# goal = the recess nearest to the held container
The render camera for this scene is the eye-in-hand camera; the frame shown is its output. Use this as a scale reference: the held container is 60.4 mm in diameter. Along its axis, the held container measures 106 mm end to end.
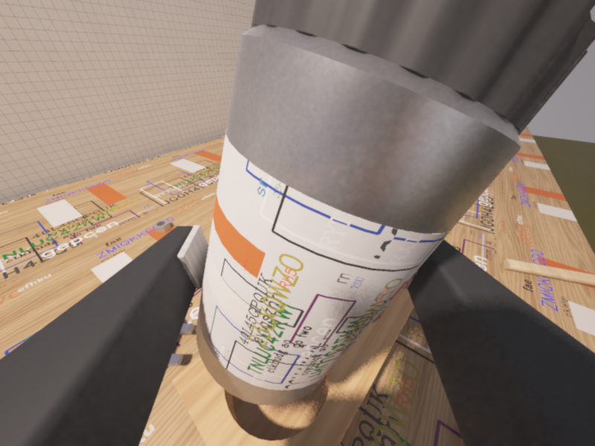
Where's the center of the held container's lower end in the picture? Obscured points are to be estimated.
(270, 322)
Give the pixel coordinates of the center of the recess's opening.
(278, 367)
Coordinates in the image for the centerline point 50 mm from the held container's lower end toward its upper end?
(309, 236)
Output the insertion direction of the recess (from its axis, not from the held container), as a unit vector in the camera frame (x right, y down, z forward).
[0.00, 0.79, 0.61]
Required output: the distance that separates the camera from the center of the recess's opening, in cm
15.4 cm
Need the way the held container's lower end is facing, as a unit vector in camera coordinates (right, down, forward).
[-0.33, 0.80, 0.50]
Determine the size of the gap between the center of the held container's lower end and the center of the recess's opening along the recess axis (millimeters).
51.3 mm
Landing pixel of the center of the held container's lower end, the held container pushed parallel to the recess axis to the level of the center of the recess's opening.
(278, 367)
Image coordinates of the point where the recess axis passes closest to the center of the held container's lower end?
(270, 323)
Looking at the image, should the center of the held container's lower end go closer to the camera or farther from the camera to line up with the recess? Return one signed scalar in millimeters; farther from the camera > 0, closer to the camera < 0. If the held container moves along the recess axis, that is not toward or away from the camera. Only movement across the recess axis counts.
-0.1
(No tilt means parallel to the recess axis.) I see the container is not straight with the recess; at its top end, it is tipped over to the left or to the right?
It is tipped to the right.
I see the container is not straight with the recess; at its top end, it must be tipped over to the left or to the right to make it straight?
It must be tipped to the left.
